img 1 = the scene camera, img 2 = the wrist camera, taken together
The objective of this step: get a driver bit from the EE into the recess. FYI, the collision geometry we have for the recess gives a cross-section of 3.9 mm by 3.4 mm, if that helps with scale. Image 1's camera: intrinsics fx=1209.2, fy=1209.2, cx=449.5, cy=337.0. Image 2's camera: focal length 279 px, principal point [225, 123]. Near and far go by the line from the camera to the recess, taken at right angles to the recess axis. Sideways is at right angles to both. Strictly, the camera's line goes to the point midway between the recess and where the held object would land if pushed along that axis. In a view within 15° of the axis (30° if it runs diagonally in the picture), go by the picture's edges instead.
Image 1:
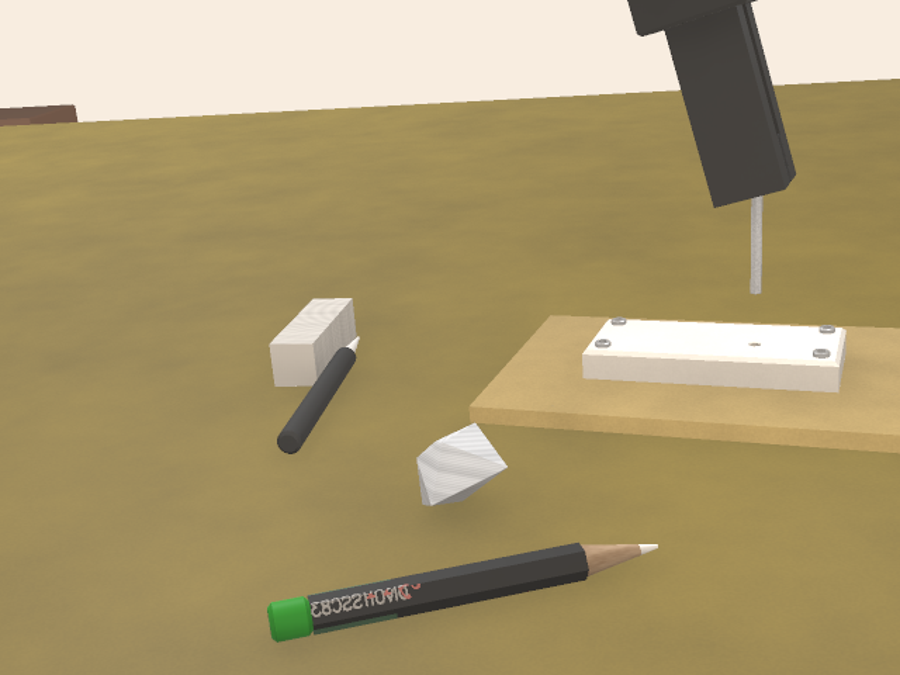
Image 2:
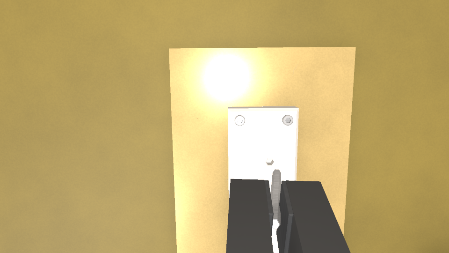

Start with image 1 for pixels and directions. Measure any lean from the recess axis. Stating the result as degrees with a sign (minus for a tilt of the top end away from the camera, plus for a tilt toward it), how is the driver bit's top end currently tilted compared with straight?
-11°

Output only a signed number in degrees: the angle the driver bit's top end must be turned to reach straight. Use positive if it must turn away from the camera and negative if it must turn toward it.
-11

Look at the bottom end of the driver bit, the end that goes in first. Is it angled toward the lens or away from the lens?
toward
